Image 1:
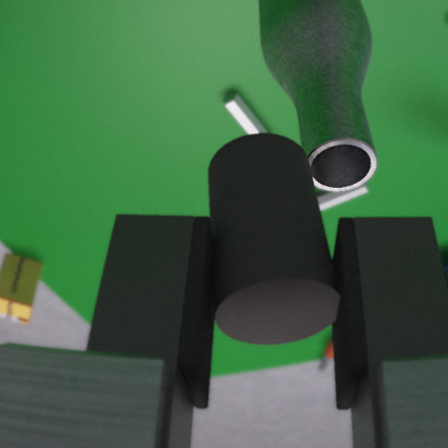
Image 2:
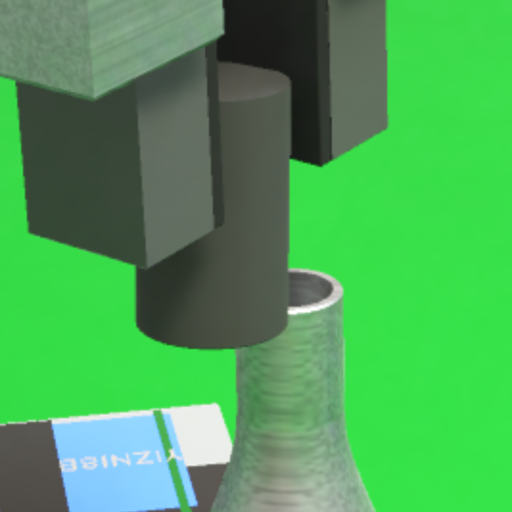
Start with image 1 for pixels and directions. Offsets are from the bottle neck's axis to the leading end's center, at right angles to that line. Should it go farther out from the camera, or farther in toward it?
Farther out from the camera, 2.2 mm.
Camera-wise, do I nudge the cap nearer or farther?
farther
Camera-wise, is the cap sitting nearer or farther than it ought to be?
nearer
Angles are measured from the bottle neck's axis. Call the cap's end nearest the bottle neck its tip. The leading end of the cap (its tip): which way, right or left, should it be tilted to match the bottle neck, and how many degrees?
Right, 4°
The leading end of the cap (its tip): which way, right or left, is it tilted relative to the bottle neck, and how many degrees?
Left, 4°
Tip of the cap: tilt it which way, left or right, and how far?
4° to the right
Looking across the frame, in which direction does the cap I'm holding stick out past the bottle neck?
To the left.
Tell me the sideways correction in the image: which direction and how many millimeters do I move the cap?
Right, 15.5 mm
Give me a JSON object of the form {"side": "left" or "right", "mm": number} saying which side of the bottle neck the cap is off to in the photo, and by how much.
{"side": "left", "mm": 15.5}
